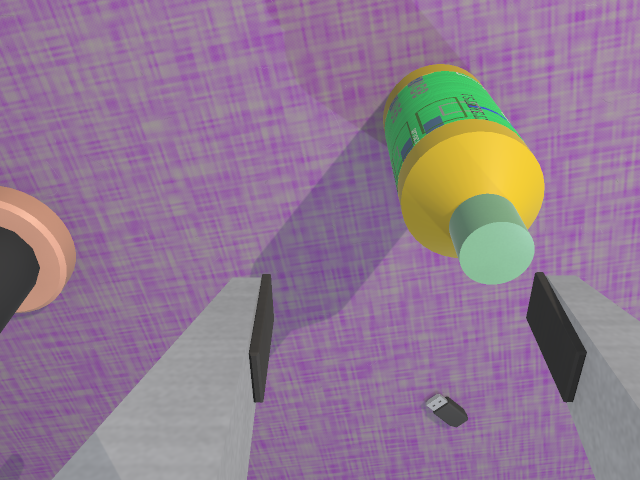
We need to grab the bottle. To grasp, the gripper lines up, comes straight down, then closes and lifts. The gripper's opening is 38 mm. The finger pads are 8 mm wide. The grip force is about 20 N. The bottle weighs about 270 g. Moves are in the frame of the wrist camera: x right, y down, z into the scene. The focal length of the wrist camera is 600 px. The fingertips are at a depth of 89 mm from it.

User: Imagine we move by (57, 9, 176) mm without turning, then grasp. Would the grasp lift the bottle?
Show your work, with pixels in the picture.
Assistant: Open fingertips: (432, 278) and (518, 278)
Their height above the table: 126 mm
Way in: clear.
Between the pads: nothing. They close 10 mm to the side of it.
Answer: No.
